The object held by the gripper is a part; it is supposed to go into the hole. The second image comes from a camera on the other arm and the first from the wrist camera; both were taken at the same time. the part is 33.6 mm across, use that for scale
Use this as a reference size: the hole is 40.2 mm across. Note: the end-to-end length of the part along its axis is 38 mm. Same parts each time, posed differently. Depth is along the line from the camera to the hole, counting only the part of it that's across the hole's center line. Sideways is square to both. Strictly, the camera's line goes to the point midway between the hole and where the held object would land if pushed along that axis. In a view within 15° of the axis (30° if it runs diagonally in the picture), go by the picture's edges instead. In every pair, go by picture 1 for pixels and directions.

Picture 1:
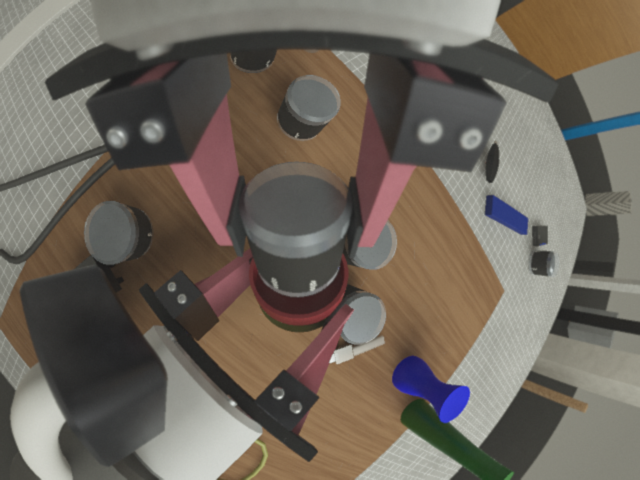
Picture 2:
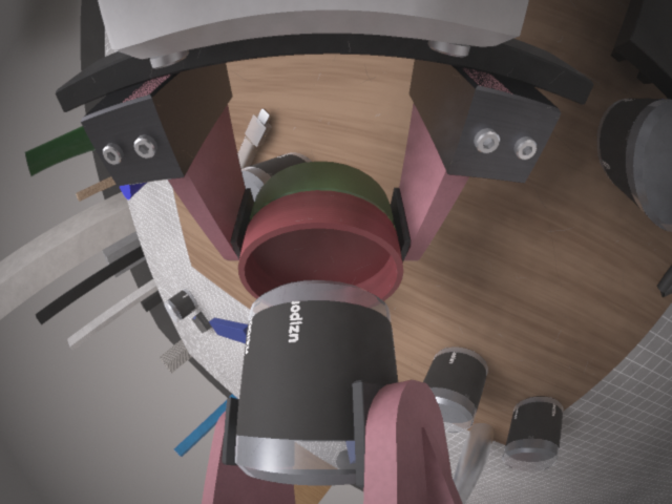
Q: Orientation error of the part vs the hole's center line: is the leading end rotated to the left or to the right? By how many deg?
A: 0 deg
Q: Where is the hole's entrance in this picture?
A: [298, 270]
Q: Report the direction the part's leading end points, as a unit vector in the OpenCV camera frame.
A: [-0.05, 0.56, 0.83]

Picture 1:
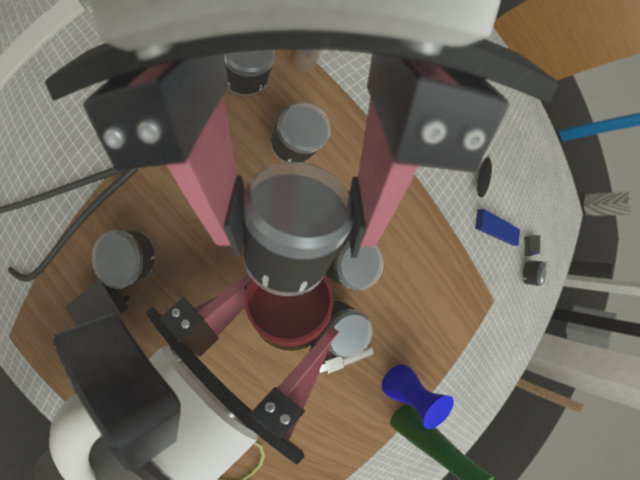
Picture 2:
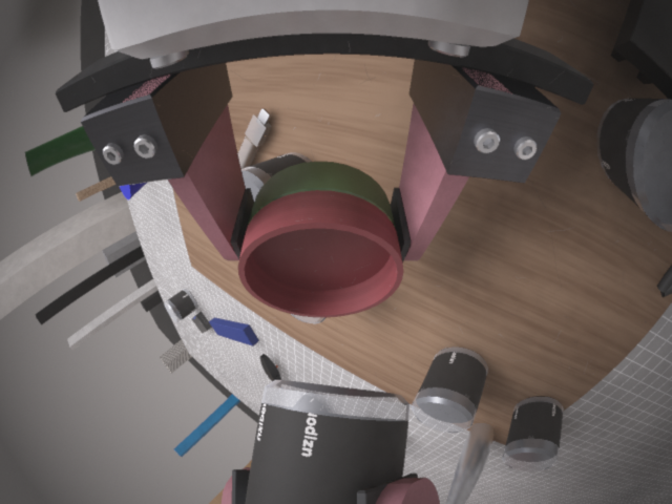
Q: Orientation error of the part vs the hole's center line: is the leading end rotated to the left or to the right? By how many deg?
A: 11 deg left
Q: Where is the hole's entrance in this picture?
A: [288, 298]
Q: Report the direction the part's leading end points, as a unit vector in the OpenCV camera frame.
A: [-0.24, 0.54, 0.81]

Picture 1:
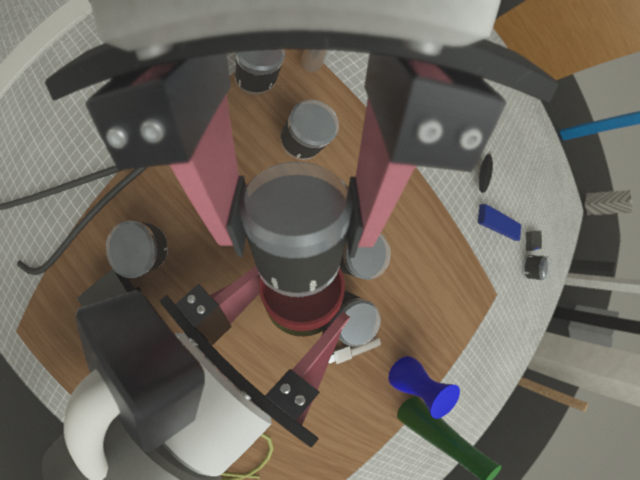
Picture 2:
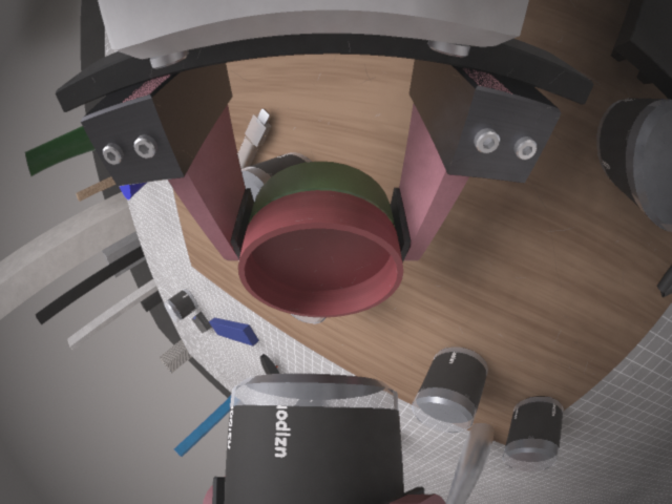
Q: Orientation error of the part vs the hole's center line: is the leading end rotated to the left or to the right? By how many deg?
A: 1 deg left
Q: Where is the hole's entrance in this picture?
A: [301, 283]
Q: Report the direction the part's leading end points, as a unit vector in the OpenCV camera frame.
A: [-0.05, 0.56, 0.83]

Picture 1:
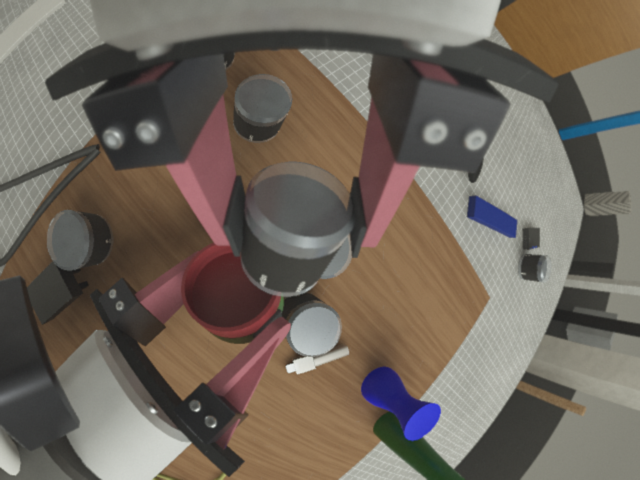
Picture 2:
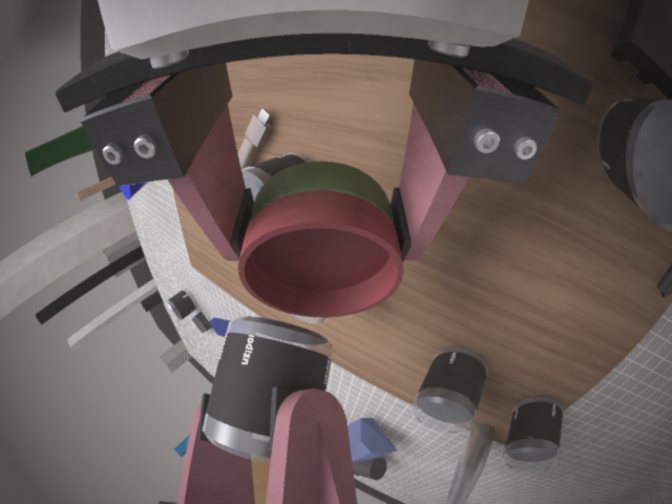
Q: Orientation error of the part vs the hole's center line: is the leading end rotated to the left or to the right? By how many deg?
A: 13 deg left
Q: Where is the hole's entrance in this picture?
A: [228, 281]
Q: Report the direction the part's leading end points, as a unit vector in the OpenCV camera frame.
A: [-0.29, 0.55, 0.79]

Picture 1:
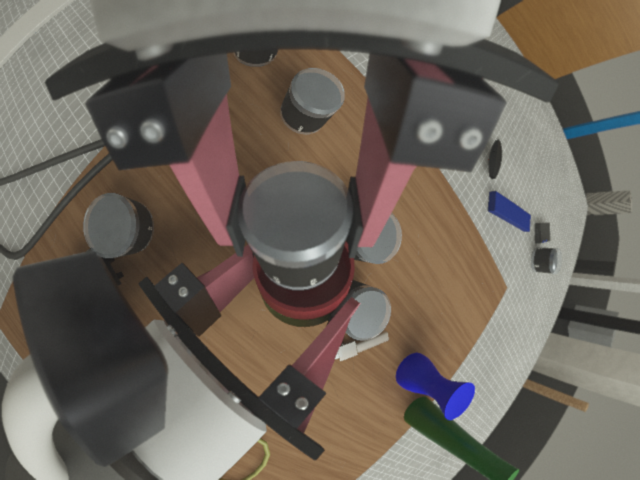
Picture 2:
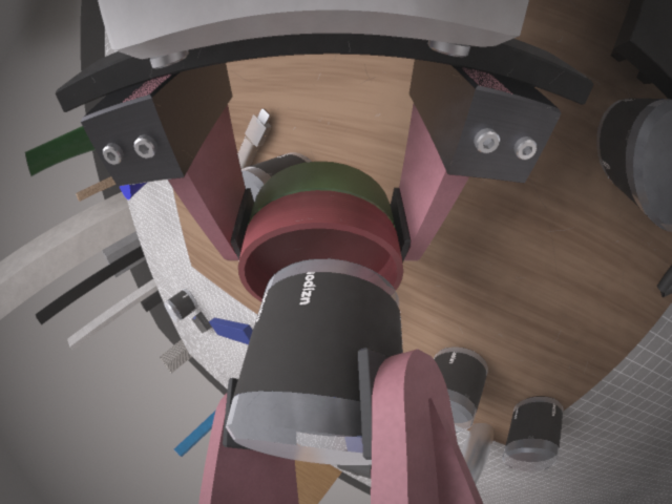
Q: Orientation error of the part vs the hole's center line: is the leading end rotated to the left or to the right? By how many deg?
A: 1 deg right
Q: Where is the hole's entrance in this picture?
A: [303, 262]
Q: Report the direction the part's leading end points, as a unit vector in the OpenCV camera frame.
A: [-0.04, 0.39, 0.92]
